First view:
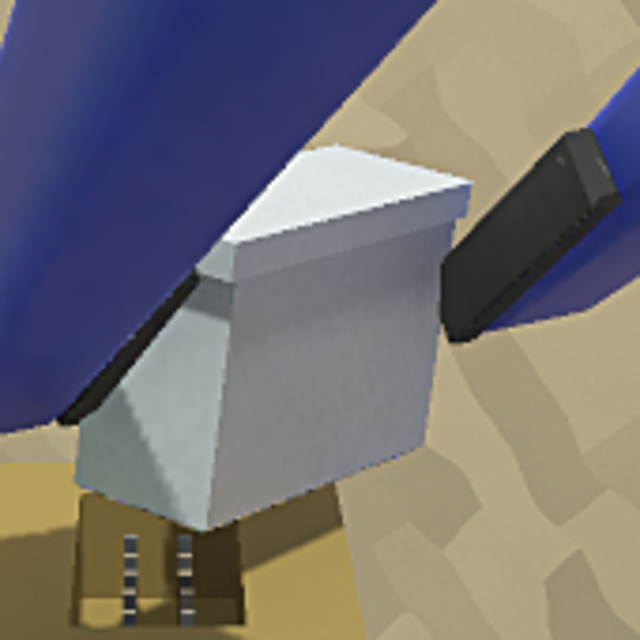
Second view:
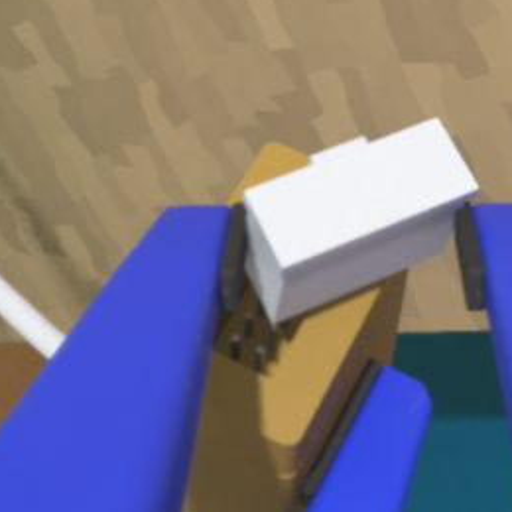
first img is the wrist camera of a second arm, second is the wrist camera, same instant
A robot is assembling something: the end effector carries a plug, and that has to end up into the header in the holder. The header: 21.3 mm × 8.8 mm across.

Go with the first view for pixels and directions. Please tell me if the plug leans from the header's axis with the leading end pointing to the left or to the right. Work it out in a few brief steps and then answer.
Leading end at (254,468)
10 mm back along its center line: (276,291)
If it were straight, that would be at (256,288)
The difference has a component of 20.2 px to the right
At about 18.86 px/mm, that's 20.2 / 18.86 = 1.1 mm
Its tail end leans asin(1.1 / 10) = 6° that way, so its leading end points to the left
Answer: Left
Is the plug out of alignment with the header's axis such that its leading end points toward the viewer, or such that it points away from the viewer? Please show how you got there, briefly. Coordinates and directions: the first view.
Leading end at (254,468)
10 mm back along its center line: (276,291)
If it were straight, that would be at (256,288)
The difference has a component of 1.8 px toward the viewer
At about 4.49 px/mm, that's 1.8 / 4.49 = 0.4 mm
Its tail end leans asin(0.4 / 10) = 2° that way, so its leading end points away from the viewer
Answer: Away
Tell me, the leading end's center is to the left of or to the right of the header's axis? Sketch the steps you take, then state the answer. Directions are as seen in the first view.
Leading end at (254,468), header at (158,555)
Gap along the axis ≈ 3.5 mm
Pushed straight in, it lands at (254,529)
Its miss has a component of 96.2 px to the right
Scale that way ≈ 18.69 px/mm
Offset = 96.2 / 18.69 = 5.1 mm
Answer: Right
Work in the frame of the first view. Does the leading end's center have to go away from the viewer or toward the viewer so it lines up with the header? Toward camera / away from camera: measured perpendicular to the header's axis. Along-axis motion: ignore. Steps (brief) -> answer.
The first view: leading end at (254,468), header at (158,555)
The second view: leading end at (342,255), header at (280,282)
Let g be the gap along the axis, d the offset away from the first view's camera, and s the offset to the right in the first view
s ≈ 5.1 mm
In the first view it looks 4.7 mm out along the axis: 0.95 g + 0.33 d - 0.01 s = 4.7
In the second view it looks 3.2 mm out along the axis: 0.49 g + 0.79 d - 0.37 s = 3.2
Solving: g = 3.5 mm, d = 4.3 mm
Answer: Toward
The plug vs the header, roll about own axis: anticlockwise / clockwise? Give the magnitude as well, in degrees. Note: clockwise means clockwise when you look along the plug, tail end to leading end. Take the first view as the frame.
Clockwise, 37°
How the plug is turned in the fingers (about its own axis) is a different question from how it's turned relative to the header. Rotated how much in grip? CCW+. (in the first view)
+27°
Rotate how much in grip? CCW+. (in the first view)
-27°
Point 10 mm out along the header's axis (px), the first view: (158,372)
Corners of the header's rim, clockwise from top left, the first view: (80,493), (235,493), (247,626), (68,626)
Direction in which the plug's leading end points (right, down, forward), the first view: [-0.11, 0.95, 0.28]
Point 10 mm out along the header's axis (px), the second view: (283,235)
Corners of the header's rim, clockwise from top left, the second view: (289,194), (357,225), (270,379), (198,343)
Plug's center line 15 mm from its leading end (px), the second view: (362,192)
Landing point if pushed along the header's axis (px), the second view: (340,271)
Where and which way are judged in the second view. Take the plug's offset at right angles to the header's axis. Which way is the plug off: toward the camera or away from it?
Away from the camera, 2.0 mm.
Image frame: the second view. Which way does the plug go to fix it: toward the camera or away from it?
Toward the camera, 2.0 mm.
